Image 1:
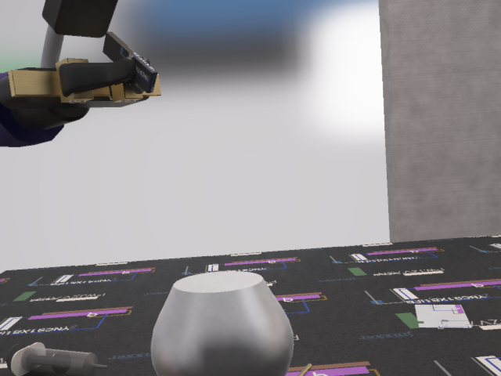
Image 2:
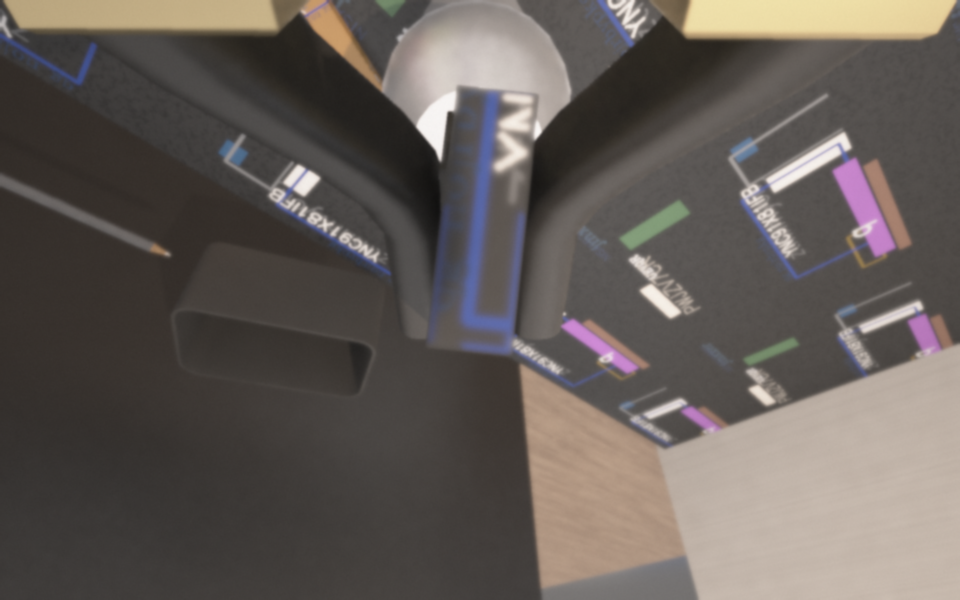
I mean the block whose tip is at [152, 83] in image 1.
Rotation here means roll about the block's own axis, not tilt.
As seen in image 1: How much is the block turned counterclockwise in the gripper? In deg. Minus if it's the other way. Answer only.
6.2
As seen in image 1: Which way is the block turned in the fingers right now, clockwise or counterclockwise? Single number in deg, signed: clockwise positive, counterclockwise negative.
-6.2
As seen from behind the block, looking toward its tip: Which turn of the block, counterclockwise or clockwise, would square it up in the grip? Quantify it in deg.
Counterclockwise, 6.2°
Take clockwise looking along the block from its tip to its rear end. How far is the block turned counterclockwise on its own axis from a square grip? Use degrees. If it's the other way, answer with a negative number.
6.2
